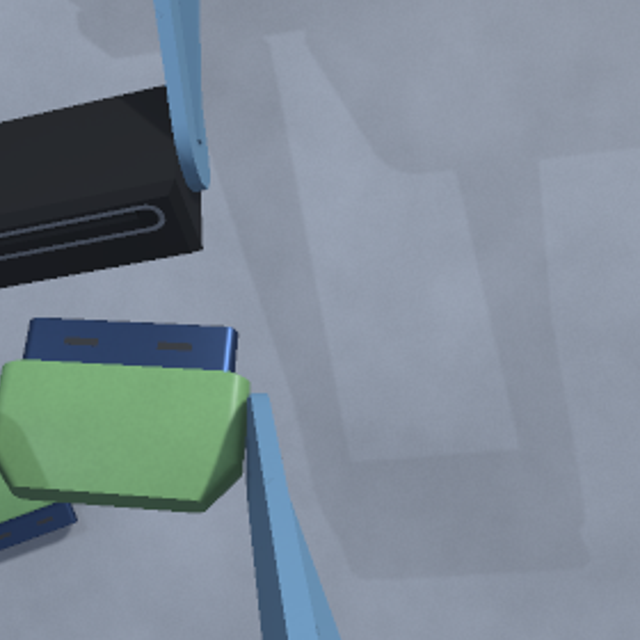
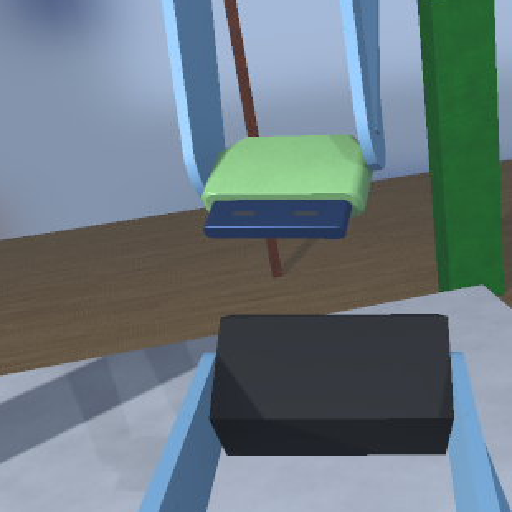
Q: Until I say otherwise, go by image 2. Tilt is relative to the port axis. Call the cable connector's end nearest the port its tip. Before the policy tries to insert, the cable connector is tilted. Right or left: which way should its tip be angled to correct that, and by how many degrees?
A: Right, 9.3 degrees

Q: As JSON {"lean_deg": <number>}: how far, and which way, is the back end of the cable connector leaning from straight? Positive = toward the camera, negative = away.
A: {"lean_deg": -3.1}

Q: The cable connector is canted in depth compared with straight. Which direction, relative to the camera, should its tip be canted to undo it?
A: Away from the camera

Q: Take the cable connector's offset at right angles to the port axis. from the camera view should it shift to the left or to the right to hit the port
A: to the right

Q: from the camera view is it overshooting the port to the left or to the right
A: to the left

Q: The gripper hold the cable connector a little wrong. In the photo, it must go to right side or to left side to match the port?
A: Right side
